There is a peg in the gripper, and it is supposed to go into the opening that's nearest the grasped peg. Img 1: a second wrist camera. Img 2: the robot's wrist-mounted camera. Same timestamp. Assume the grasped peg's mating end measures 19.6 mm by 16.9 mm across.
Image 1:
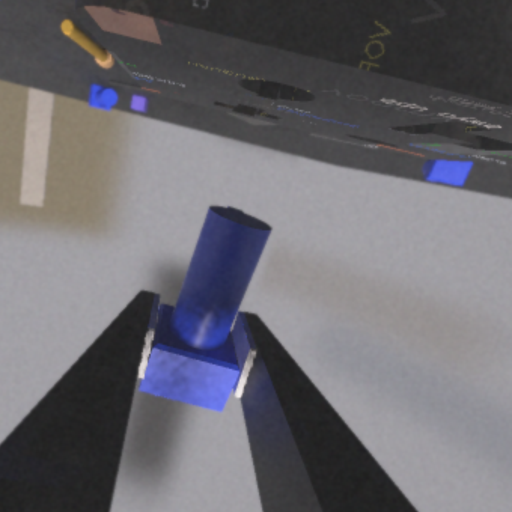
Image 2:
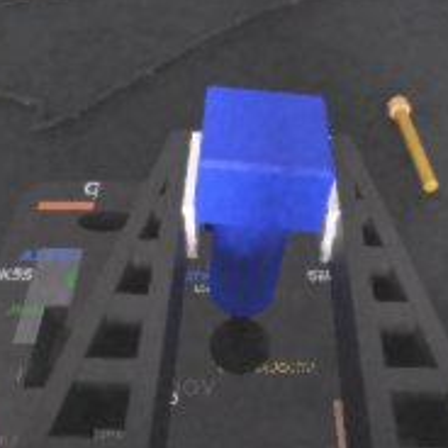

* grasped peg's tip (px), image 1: [240, 217]
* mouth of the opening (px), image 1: [275, 91]
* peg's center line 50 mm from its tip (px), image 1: [182, 370]
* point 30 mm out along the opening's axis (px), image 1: [240, 216]
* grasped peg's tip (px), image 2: [241, 287]
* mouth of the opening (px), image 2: [240, 344]
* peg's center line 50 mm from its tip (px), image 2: [266, 132]
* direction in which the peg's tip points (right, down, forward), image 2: [-0.10, 0.71, 0.69]
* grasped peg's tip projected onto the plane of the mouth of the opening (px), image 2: [239, 345]
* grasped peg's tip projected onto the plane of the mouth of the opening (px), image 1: [276, 91]

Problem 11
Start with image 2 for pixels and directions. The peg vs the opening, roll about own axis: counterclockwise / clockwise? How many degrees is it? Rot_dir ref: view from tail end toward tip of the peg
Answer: clockwise, 1.9 degrees

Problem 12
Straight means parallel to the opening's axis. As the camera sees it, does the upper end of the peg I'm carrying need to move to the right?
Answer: No

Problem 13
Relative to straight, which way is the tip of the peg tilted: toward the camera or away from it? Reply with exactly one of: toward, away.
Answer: toward

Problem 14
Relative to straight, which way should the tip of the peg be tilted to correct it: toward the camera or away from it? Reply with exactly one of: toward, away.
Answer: away

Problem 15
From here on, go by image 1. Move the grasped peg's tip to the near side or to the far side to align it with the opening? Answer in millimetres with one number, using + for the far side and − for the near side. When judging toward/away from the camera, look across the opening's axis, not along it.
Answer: 0.1
